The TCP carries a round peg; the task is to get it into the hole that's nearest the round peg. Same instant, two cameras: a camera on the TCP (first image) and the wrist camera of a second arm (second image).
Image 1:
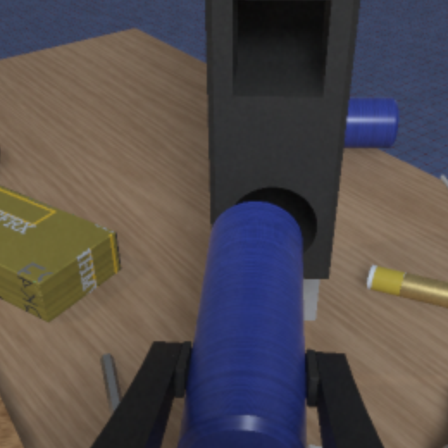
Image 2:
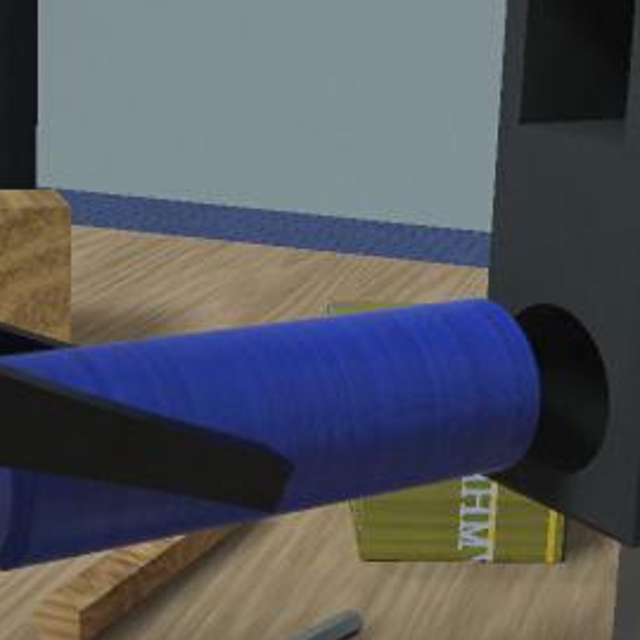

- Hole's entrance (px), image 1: (272, 227)
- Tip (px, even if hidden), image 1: (256, 238)
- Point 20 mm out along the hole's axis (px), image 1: (270, 265)
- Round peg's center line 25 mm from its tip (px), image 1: (252, 289)
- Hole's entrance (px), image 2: (550, 389)
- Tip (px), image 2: (493, 382)
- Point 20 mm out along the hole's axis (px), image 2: (449, 407)
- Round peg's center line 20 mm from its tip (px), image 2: (389, 399)
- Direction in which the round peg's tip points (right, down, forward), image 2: [0.79, -0.09, 0.60]
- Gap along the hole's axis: 7.9 mm
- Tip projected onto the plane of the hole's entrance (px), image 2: (531, 376)
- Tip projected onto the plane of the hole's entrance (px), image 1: (256, 224)

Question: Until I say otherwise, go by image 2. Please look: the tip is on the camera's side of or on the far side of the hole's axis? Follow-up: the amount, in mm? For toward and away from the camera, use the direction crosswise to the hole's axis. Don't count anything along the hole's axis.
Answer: 4.0 mm to the far side

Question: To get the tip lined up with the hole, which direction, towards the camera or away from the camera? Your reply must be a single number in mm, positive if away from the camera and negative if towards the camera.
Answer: -4.0

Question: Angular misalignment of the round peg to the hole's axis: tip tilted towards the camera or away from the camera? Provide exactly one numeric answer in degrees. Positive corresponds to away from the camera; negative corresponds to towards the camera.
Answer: 0

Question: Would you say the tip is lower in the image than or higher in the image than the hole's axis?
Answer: Higher

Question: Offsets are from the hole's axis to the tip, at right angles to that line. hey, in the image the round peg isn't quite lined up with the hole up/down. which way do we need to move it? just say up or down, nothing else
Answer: down
